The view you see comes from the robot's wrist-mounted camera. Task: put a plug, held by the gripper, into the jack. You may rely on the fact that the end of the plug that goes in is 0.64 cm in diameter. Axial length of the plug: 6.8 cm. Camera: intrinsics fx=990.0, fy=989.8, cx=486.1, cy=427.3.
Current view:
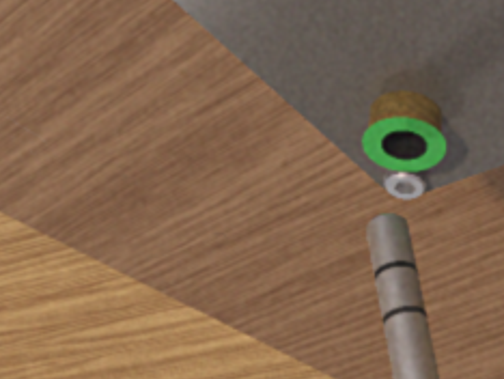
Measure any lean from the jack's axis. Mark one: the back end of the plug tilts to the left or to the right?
right
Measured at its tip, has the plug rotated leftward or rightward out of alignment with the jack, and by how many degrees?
Leftward, 12°
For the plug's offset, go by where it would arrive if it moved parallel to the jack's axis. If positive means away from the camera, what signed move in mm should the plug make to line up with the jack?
-4.0 mm
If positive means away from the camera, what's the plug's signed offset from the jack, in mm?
+4.0 mm
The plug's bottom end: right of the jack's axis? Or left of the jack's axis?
Left
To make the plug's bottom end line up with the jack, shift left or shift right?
Right
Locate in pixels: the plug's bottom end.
(385, 221)
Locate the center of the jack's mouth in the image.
(404, 145)
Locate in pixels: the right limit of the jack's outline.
(427, 147)
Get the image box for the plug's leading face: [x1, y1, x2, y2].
[371, 212, 400, 230]
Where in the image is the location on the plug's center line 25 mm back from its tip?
(414, 369)
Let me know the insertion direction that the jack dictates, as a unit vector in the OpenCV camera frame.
[0.01, -0.92, 0.38]
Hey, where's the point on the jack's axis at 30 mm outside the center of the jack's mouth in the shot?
(394, 320)
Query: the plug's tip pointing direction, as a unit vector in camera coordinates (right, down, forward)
[-0.20, -0.91, 0.36]
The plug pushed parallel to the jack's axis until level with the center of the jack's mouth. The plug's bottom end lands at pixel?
(389, 160)
